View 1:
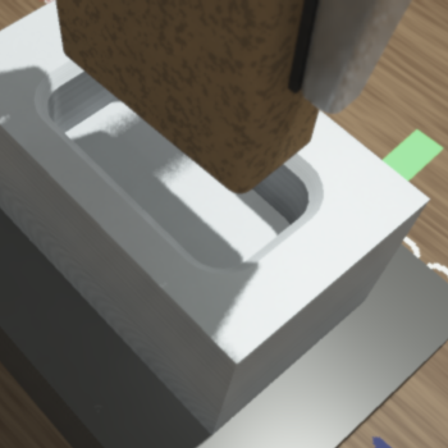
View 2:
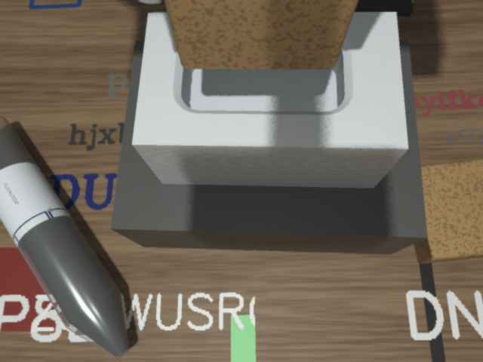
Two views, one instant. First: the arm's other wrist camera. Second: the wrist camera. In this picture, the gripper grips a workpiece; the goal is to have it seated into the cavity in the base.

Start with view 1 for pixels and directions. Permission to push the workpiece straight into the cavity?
Yes. It's lined up and straight, so guide it straight in.

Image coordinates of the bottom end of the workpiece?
(182, 92)

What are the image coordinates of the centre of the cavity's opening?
(174, 141)

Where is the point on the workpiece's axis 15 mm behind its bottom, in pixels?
(185, 9)

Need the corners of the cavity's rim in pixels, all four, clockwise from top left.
(32, 94), (137, 29), (326, 191), (220, 276)

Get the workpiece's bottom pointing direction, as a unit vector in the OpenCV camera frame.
[0.01, 0.46, 0.89]

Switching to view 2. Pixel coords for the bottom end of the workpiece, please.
(258, 42)

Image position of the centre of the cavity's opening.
(262, 70)

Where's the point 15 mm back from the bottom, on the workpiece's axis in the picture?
(259, 1)

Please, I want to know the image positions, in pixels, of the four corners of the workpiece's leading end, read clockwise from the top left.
(183, 16), (332, 16), (336, 70), (180, 69)

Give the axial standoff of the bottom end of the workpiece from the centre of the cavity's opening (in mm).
12.7 mm

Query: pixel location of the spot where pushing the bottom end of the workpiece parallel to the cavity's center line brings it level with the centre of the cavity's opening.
(258, 69)

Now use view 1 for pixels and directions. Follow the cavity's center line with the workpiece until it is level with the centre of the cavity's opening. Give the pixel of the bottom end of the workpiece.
(178, 146)

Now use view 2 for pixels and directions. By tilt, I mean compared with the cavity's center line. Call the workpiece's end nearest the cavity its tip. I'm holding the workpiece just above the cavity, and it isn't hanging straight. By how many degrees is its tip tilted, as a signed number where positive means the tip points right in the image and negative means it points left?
-2°

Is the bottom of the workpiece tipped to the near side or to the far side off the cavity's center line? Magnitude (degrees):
0°

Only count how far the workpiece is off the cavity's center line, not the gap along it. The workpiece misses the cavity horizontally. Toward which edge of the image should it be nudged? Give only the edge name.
right

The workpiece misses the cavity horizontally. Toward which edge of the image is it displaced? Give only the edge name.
left
